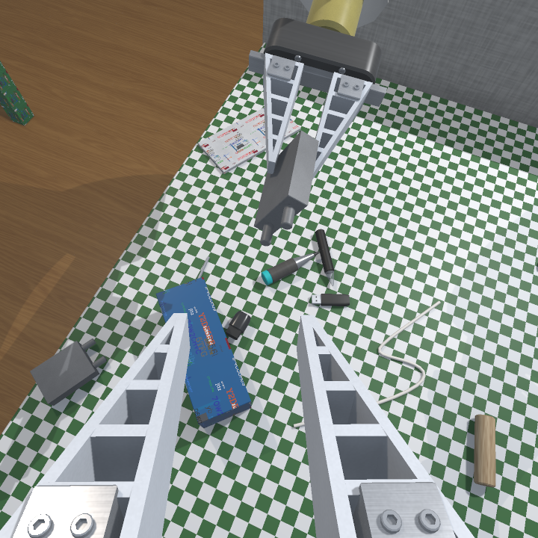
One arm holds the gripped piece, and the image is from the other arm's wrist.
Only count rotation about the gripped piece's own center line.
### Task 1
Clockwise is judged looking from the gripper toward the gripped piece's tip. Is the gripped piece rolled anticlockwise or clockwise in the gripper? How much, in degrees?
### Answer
22.8° anticlockwise
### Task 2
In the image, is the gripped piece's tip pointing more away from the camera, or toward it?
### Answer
Toward
